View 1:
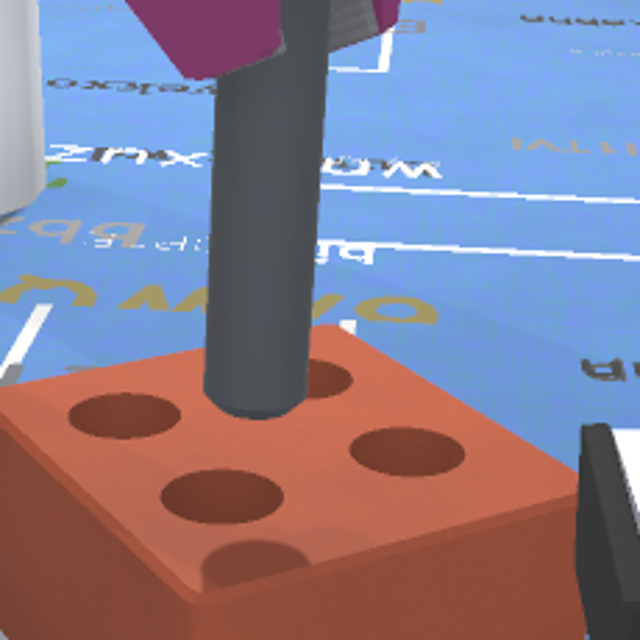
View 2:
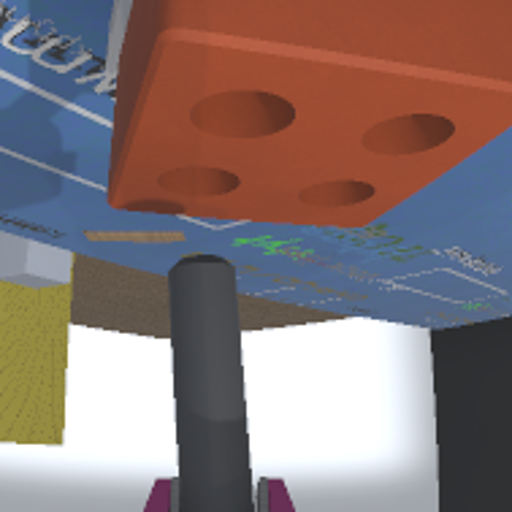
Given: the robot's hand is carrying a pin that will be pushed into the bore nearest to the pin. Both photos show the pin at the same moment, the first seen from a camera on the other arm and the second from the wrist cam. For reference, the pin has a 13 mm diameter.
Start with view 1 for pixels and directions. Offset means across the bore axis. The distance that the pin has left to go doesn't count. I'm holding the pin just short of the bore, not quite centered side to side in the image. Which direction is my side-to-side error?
Rightward.
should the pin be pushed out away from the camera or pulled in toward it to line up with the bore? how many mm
pushed out away from the camera, 3.5 mm
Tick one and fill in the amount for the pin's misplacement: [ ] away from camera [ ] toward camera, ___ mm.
Toward camera, 3.5 mm
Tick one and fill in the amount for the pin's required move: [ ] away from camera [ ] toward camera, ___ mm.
Away from camera, 3.5 mm
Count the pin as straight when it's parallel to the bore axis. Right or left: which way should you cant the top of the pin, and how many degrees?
Left, 2 degrees
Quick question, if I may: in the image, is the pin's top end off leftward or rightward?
It is off 2° rightward.
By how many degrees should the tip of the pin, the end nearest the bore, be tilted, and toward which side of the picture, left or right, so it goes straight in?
2° to the right
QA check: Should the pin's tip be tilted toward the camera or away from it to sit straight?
The tip should be tilted 3° away from the camera.
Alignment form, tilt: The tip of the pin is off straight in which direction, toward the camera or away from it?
The tip is off straight by 3° toward the camera.
